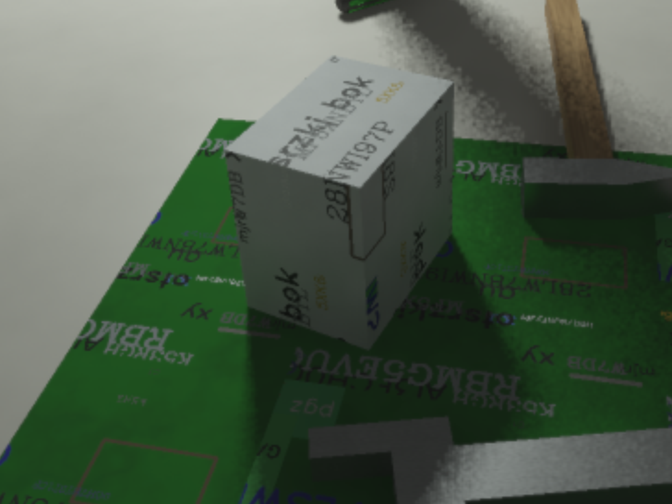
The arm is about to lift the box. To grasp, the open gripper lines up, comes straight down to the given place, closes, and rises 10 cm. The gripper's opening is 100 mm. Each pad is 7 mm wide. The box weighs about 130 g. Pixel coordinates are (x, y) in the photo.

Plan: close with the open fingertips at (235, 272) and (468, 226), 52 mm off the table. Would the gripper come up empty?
Yes.
